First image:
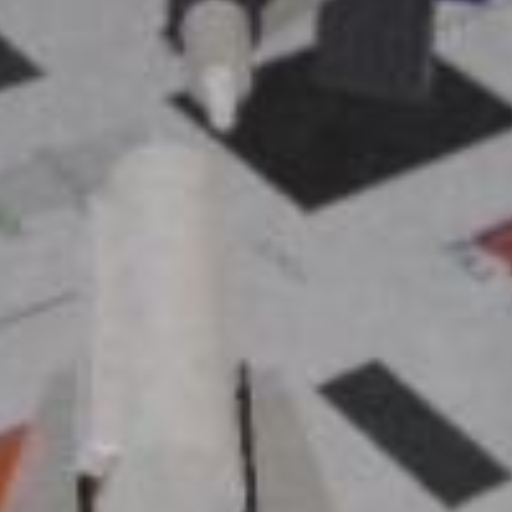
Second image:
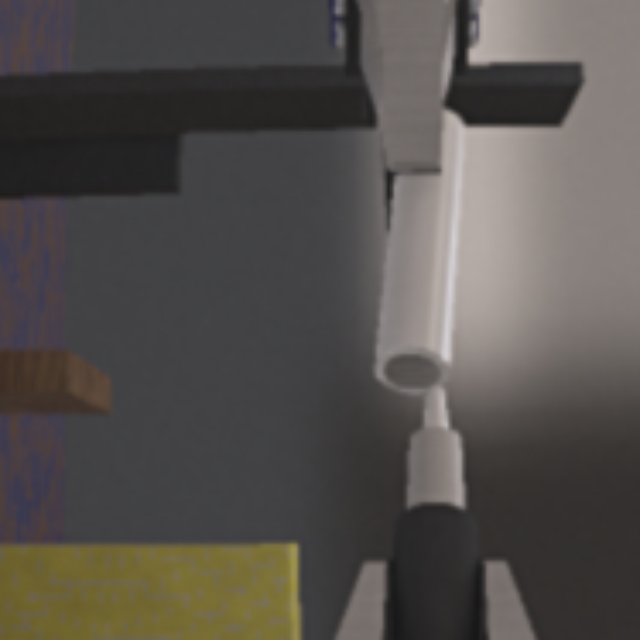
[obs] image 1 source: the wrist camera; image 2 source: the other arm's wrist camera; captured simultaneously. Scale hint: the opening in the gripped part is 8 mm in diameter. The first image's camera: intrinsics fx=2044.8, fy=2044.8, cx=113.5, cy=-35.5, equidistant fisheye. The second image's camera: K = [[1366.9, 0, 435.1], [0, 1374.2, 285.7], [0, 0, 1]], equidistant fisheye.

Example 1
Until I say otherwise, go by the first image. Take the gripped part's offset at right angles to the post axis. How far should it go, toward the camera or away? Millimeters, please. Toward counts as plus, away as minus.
+2.8 mm
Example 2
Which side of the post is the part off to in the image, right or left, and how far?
Left, 6.1 mm
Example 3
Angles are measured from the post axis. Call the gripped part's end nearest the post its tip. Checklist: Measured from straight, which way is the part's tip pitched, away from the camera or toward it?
The tip is pitched 3° away from the camera.
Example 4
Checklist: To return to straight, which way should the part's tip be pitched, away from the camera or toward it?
The tip should be pitched 3° toward the camera.
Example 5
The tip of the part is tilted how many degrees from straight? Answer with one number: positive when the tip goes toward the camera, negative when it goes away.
-3°
